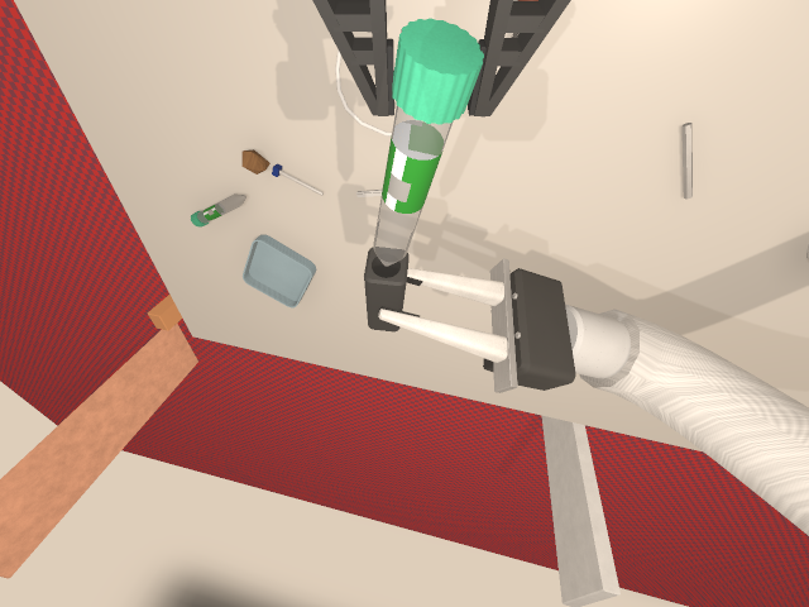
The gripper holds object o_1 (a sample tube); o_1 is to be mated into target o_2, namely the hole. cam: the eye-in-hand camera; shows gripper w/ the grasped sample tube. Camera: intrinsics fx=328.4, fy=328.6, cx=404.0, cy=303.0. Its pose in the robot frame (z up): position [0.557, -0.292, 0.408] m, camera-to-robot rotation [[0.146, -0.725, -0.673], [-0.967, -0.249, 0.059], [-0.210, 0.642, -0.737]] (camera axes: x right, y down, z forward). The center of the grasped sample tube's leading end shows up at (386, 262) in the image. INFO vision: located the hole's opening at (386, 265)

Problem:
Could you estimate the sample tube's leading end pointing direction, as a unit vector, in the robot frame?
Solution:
[-0.91, 0.13, -0.39]
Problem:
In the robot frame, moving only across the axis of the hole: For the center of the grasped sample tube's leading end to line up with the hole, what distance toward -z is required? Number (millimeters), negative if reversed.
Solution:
+13
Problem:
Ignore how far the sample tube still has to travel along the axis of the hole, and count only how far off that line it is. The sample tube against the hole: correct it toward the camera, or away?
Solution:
away
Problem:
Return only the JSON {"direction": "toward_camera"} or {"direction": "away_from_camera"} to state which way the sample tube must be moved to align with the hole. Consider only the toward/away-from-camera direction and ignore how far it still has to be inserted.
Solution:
{"direction": "away_from_camera"}
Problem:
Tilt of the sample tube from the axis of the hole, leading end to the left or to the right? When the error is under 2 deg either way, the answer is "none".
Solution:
Left
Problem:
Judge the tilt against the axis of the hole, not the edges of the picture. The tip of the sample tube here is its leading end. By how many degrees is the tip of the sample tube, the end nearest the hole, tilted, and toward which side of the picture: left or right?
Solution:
6° to the left
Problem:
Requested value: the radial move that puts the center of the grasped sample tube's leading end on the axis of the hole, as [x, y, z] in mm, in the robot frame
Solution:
[4.6, 3.6, -12.6]
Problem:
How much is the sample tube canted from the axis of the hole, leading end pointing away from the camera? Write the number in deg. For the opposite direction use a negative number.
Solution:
+5
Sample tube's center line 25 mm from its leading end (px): (393, 237)
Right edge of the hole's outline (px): (400, 266)
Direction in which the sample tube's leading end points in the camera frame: [-0.18, 0.38, 0.91]
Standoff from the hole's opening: 23 mm
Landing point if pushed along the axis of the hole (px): (385, 284)
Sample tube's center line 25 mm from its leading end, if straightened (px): (387, 233)
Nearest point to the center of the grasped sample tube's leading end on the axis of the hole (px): (386, 242)
